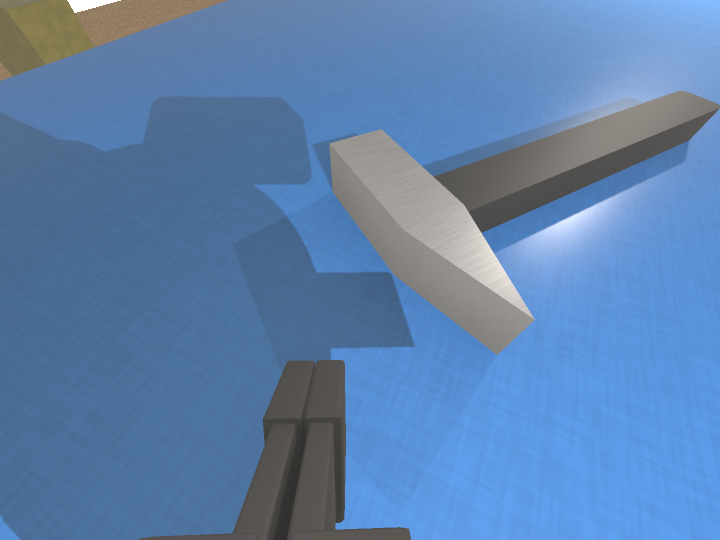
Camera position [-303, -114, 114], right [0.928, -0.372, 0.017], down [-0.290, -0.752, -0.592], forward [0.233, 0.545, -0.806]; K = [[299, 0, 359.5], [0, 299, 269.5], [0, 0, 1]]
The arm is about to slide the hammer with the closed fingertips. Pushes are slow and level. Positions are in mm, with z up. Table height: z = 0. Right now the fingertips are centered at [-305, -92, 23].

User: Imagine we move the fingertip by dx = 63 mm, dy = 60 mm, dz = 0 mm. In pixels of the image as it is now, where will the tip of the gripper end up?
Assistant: [414, 211]

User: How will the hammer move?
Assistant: It slides along with almost no turn.

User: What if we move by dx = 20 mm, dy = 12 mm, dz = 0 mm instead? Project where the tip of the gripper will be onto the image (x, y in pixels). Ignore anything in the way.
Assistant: [367, 341]
